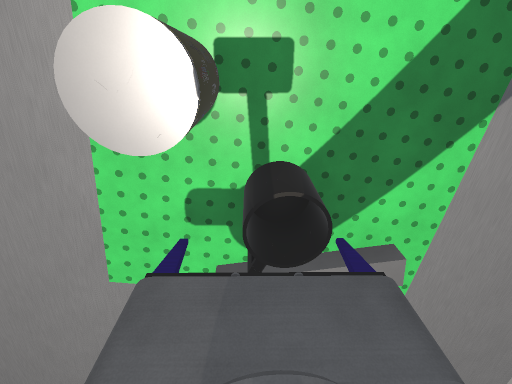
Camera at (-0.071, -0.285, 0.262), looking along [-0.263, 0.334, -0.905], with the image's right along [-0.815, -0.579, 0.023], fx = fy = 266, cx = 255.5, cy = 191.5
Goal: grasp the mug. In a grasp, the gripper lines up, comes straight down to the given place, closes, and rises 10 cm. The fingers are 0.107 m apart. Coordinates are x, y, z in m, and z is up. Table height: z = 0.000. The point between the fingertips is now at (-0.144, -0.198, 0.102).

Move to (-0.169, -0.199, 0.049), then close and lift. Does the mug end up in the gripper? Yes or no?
Yes
